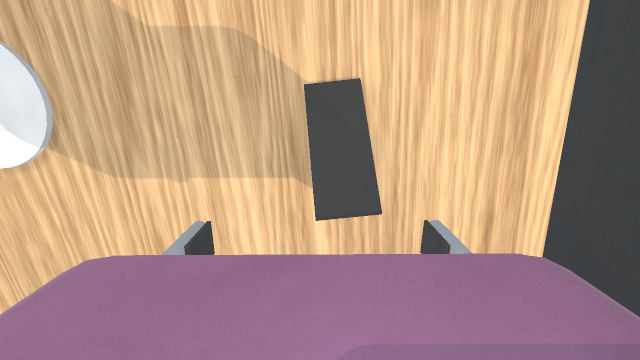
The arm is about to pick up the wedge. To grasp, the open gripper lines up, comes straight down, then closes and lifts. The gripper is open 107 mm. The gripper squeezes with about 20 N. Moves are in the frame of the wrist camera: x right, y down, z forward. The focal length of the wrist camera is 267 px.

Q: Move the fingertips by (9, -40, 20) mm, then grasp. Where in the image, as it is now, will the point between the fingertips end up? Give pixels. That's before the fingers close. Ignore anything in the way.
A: (333, 160)

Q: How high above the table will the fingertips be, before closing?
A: 26 mm

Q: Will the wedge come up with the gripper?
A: Yes
